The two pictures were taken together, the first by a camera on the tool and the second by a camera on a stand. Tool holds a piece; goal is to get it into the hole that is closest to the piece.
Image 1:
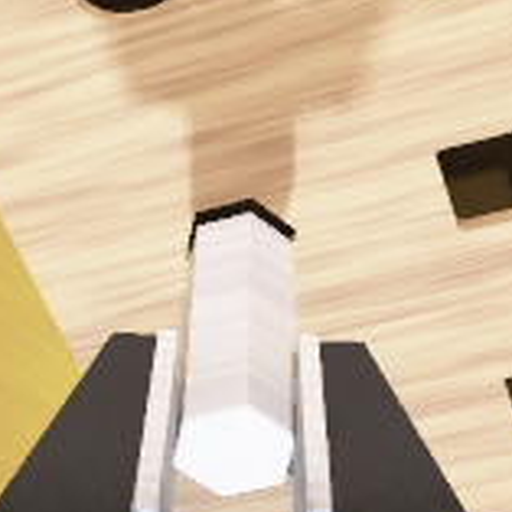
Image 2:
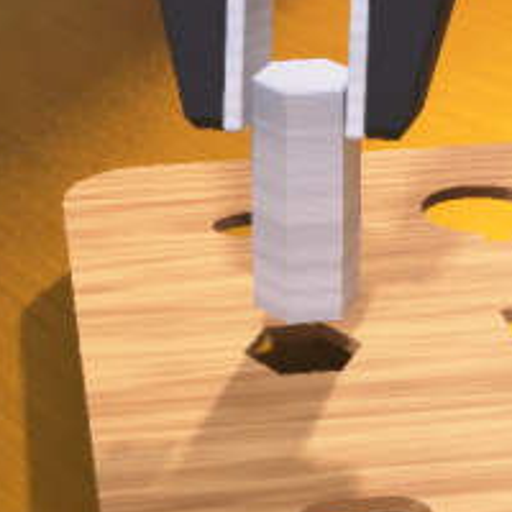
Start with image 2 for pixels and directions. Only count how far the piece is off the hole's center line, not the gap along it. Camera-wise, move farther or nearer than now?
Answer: Nearer
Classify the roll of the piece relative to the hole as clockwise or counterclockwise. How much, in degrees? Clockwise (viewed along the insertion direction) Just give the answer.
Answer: 0.0 deg
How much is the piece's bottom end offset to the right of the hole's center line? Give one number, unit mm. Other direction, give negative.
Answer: 0.5
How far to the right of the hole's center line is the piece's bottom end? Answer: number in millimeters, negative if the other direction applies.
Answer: 0.5
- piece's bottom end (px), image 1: (240, 254)
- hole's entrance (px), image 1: (240, 244)
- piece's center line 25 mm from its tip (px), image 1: (235, 415)
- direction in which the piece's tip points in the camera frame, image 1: [0.03, -0.45, 0.89]
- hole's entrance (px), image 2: (302, 348)
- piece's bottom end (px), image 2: (306, 302)
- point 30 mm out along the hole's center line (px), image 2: (301, 120)
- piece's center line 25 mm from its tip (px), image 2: (306, 113)
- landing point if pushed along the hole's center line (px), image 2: (307, 338)
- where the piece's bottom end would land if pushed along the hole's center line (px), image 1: (240, 227)
